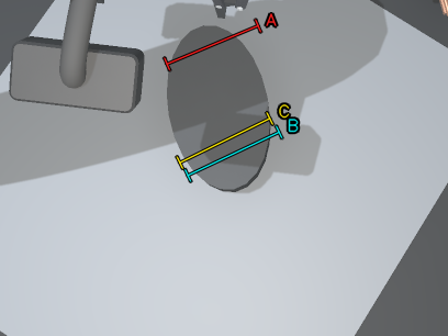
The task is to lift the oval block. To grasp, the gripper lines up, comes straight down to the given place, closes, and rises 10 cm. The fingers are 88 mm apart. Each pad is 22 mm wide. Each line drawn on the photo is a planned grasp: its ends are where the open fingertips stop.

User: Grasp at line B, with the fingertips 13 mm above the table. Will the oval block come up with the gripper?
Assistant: Yes.
